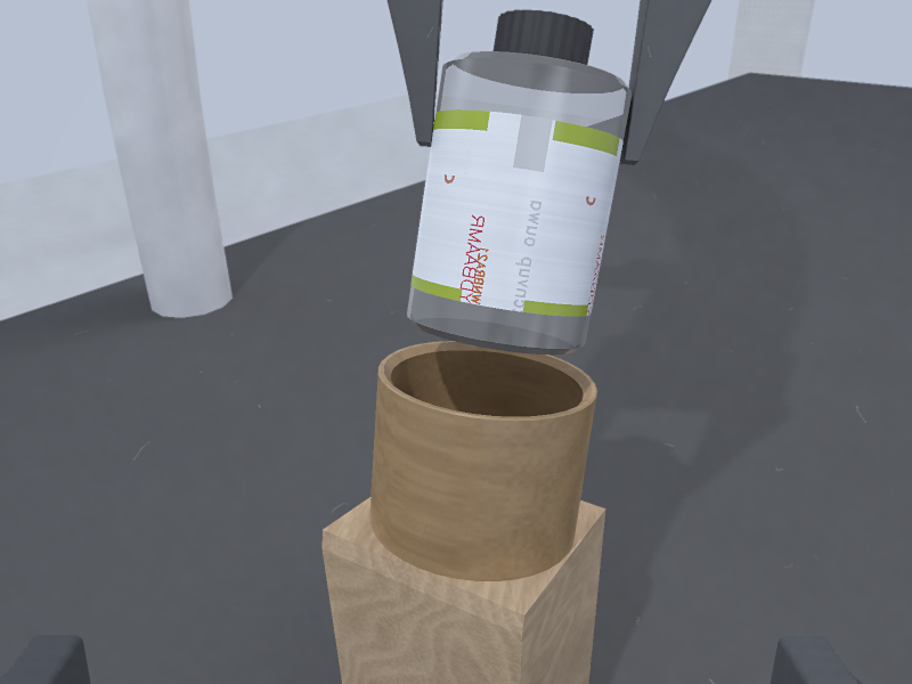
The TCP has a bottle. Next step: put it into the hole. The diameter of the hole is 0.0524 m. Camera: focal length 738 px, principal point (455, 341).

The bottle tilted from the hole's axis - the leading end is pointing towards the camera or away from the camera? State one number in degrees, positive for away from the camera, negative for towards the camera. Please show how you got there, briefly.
If it were straight, the bottle would be seen about 73° from end-on
It's seen about 81° from end-on
Its rear end leans 81 - 73 = 8° away from the camera, so its leading end points towards the camera
Answer: -8

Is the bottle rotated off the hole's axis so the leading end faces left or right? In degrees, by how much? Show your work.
Leading end at (494, 334)
50 mm back along its center line: (525, 144)
If it were straight, that would be at (515, 141)
The difference has a component of 11.3 px right
At about 3.99 px/mm, that's 11.3 / 3.99 = 2.8 mm
Its rear end leans asin(2.8 / 50) = 3° that way, so its leading end points left
Answer: left, 3°

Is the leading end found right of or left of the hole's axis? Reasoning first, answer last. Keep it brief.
Leading end at (494, 334), hole at (487, 374)
Gap along the axis ≈ 11.4 mm
Pushed straight in, it lands at (490, 374)
Its miss has a component of 2.5 px right
Scale that way ≈ 3.68 px/mm
Offset = 2.5 / 3.68 = 0.7 mm
Answer: right

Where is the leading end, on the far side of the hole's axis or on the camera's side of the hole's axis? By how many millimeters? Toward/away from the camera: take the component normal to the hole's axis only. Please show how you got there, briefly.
Leading end at (494, 334), hole at (487, 374)
Gap along the axis ≈ 11.4 mm
Pushed straight in, it lands at (490, 374)
Its miss has a component of 0.1 px away from the camera
Scale that way ≈ 1.25 px/mm
Offset = 0.1 / 1.25 = 0.1 mm
Answer: far side, 0.1 mm

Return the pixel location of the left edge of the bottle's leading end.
(413, 321)

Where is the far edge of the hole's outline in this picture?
(490, 345)

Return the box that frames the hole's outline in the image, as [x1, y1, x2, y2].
[391, 344, 584, 413]

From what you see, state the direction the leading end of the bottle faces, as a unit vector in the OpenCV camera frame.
[-0.15, 0.97, 0.17]

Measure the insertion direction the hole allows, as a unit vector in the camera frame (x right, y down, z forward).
[-0.09, 0.95, 0.30]

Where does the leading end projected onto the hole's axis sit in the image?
(491, 334)
